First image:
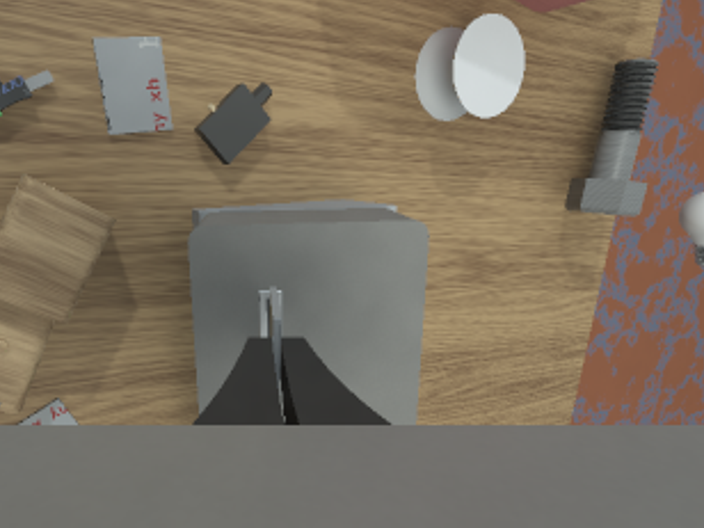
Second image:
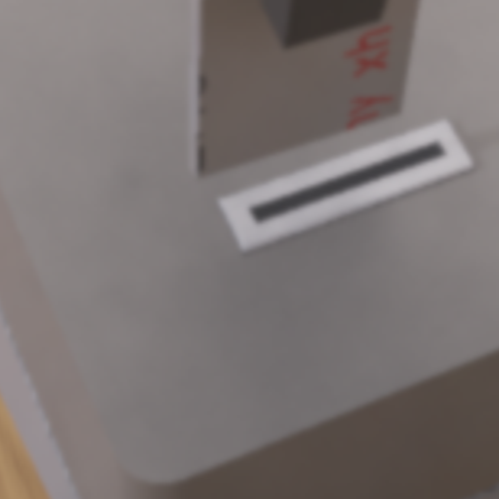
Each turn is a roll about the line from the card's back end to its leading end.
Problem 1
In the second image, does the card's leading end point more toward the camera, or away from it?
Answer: Away
